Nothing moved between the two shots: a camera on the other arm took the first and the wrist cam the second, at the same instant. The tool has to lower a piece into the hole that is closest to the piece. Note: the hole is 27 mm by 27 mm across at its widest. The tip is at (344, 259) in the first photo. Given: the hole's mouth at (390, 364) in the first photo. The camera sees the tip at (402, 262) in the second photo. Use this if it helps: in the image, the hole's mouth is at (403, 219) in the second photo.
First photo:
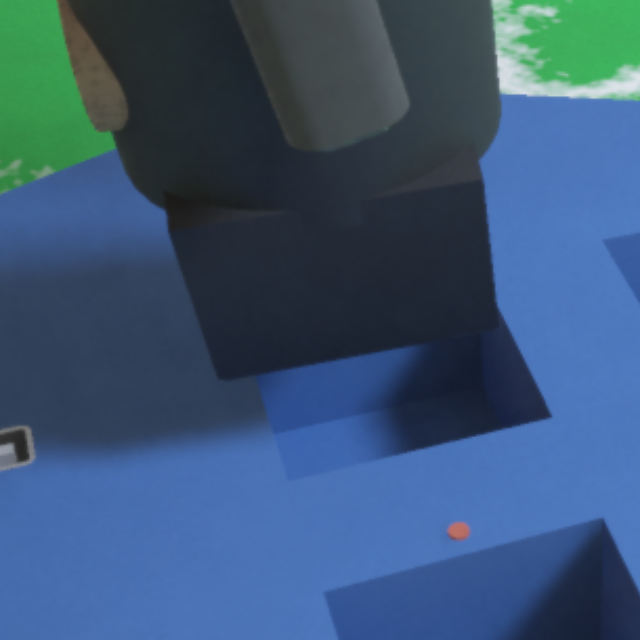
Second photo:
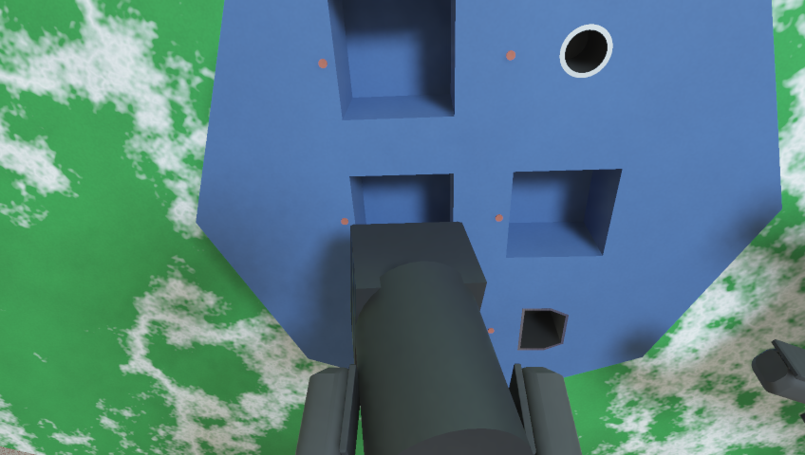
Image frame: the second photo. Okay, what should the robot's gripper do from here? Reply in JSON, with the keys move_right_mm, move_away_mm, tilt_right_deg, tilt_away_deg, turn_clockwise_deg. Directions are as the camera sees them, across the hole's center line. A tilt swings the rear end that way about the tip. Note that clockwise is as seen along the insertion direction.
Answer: {"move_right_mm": -0.4, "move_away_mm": -3.5, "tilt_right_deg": -11, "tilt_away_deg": -4, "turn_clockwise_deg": -7}

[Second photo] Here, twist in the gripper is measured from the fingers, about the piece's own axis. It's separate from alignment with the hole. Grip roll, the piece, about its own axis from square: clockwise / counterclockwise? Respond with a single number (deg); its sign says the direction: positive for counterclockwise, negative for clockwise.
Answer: -7

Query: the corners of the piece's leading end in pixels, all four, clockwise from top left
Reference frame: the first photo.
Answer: (203, 190), (447, 151), (492, 331), (227, 380)

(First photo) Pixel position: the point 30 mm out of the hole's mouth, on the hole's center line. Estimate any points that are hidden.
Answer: (366, 125)

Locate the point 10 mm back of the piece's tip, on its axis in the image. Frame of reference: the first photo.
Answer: (329, 189)

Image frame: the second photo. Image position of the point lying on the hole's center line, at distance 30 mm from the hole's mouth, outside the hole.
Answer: (398, 291)

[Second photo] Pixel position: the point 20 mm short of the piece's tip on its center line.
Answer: (415, 324)

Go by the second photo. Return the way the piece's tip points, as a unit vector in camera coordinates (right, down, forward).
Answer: [-0.14, -0.60, 0.79]

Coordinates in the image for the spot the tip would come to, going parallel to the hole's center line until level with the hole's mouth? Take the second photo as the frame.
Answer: (404, 230)

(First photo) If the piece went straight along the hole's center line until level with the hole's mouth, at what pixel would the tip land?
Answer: (357, 372)

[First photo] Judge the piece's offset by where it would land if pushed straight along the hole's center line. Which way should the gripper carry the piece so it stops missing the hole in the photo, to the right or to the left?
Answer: It should carry it to the right.

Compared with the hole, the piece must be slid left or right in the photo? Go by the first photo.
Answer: Right
